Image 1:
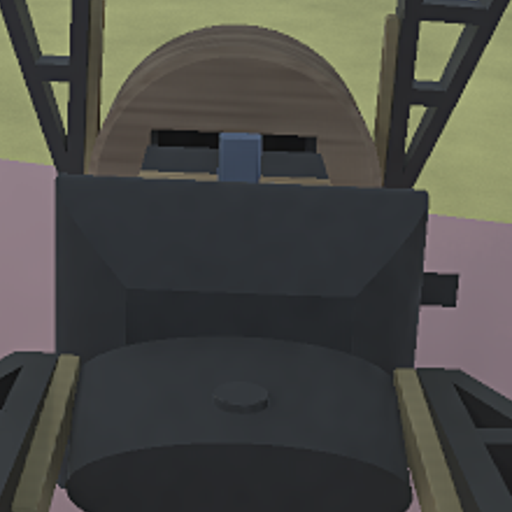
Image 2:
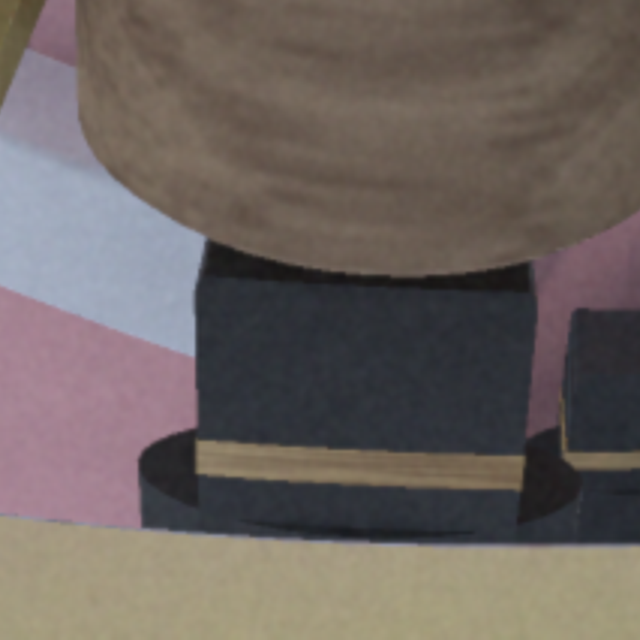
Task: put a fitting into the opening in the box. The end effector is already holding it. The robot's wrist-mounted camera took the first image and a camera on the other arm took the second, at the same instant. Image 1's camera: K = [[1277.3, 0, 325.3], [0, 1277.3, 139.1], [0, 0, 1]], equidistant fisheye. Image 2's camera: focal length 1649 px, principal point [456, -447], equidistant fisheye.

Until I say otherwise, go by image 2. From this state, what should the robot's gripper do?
It's lined up and straight, so slide it straight in.
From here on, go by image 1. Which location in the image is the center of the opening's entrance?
[232, 175]
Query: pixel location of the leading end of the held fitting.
[231, 191]
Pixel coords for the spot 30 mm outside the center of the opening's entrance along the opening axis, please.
[232, 231]
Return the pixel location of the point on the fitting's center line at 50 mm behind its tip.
[234, 308]
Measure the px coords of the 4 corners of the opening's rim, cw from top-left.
[150, 128], [317, 136], [311, 221], [148, 213]
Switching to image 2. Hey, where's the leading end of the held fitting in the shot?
[369, 240]
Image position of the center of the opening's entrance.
[374, 136]
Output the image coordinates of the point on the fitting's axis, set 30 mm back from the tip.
[358, 515]
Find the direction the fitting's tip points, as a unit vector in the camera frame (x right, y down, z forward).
[0.06, -0.99, -0.16]
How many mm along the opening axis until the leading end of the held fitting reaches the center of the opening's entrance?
9.6 mm
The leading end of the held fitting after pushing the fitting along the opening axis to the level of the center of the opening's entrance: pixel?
[374, 136]
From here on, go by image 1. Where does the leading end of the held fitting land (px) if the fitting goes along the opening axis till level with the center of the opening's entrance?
[231, 175]
